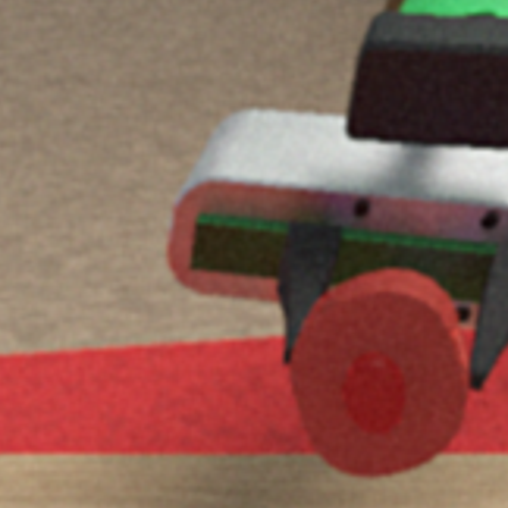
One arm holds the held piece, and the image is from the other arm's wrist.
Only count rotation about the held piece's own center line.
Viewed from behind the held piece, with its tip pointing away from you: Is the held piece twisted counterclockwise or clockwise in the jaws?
clockwise
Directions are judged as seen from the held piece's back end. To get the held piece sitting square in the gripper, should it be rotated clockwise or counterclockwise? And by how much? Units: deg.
28.3° counterclockwise
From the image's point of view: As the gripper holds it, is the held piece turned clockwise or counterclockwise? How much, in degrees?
28.3° counterclockwise
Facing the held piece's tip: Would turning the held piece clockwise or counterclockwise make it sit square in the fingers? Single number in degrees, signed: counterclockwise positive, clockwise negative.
-28.3
